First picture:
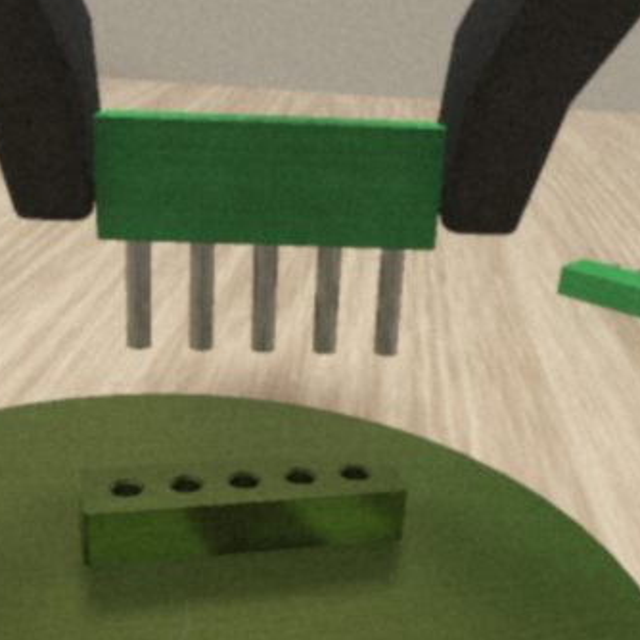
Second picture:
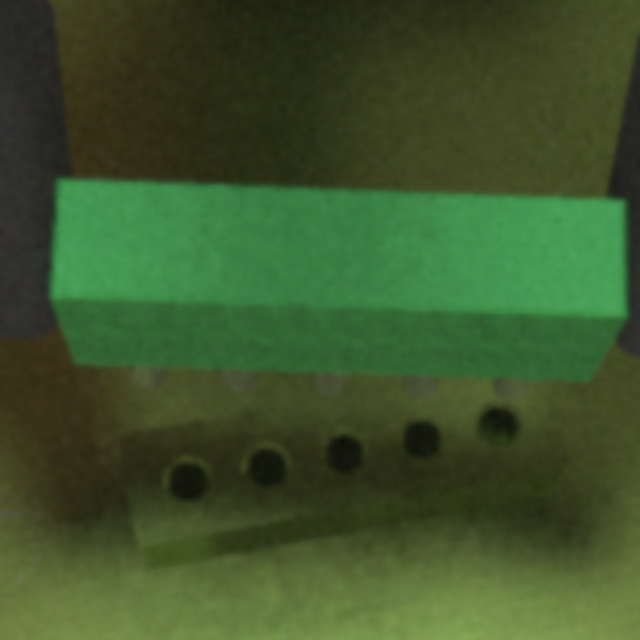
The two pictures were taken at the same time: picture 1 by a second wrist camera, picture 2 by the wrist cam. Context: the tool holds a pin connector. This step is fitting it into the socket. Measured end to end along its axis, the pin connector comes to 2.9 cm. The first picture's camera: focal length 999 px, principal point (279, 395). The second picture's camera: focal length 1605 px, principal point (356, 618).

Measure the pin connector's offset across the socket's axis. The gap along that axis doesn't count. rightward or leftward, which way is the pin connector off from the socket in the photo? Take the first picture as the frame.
rightward

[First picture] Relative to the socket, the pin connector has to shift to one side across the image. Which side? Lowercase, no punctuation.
left

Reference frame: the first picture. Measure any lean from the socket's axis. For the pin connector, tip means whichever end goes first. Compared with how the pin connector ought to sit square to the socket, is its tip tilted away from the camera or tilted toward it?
Toward it

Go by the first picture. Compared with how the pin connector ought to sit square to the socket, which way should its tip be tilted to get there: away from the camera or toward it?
Away from the camera
